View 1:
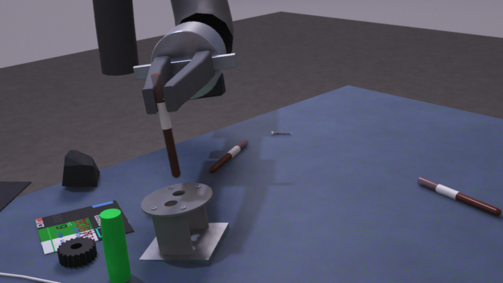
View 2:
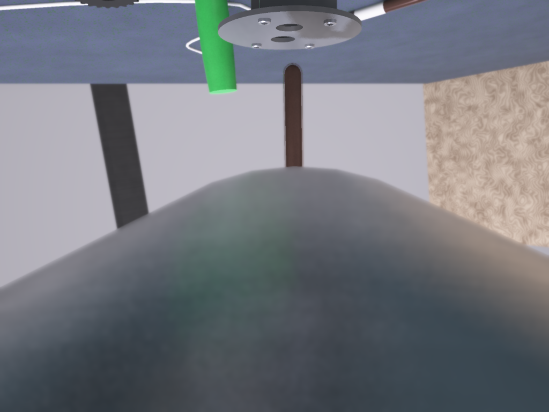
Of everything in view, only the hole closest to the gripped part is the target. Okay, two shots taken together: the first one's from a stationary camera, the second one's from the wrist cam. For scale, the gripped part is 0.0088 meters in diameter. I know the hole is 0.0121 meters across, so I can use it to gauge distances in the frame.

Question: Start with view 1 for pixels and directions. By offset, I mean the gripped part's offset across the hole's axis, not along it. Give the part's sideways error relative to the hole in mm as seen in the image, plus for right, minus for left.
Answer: +1 mm
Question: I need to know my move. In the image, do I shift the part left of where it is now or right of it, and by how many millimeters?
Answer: Left of it, 1 mm
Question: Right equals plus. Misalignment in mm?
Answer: 1 mm
